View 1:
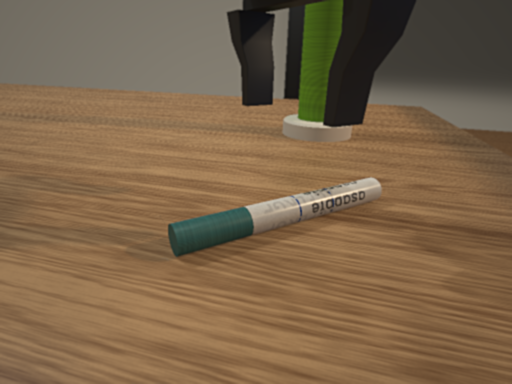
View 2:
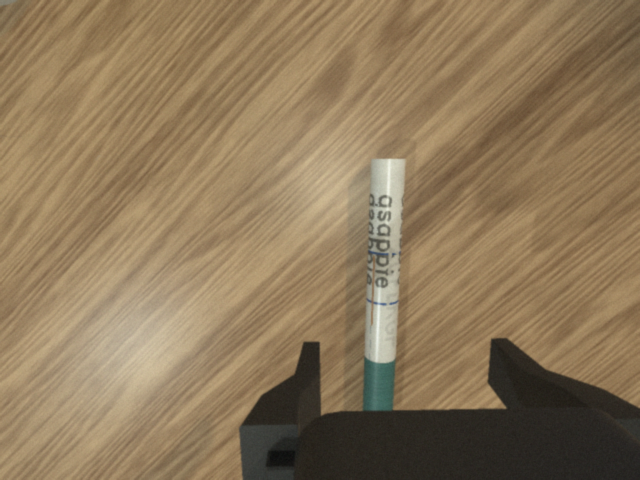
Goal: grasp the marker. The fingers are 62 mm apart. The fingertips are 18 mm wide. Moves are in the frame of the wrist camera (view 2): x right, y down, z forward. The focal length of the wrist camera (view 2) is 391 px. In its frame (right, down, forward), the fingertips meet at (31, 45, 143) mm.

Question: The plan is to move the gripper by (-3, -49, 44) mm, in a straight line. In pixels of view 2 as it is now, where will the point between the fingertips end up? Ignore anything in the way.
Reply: (379, 232)

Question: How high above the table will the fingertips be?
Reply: 10 mm

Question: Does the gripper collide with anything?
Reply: No
